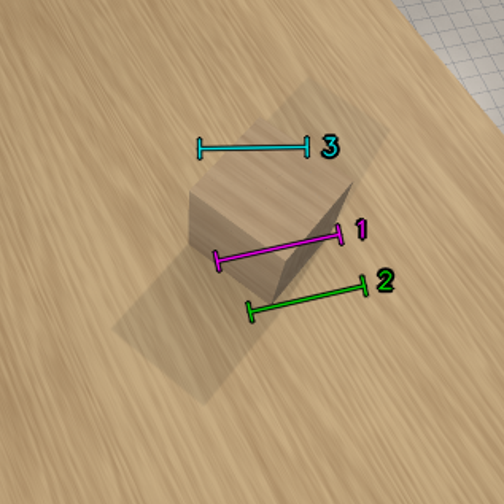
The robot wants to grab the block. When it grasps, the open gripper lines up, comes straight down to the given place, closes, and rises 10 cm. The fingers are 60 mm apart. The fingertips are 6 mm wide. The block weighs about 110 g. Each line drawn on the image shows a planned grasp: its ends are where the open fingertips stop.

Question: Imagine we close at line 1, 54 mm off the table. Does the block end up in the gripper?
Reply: No.
